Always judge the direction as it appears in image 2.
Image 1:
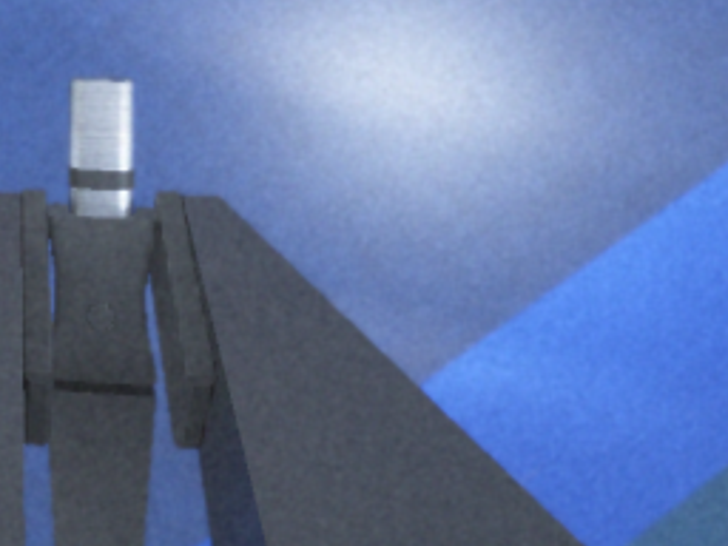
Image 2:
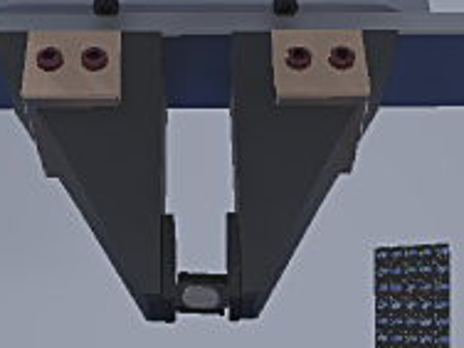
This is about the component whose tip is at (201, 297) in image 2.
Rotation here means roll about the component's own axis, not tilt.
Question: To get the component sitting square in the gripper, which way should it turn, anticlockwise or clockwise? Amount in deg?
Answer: anticlockwise, 5 deg
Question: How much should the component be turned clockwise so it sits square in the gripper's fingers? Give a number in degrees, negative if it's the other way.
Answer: -5
